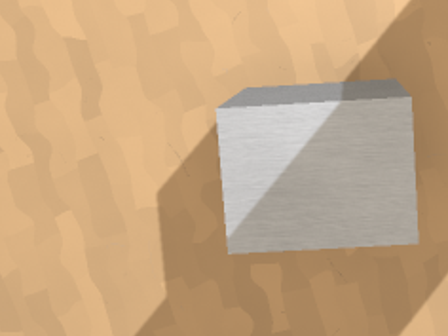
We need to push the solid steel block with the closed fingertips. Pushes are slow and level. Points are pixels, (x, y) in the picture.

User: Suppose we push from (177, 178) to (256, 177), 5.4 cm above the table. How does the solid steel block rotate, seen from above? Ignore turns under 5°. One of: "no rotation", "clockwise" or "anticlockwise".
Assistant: no rotation
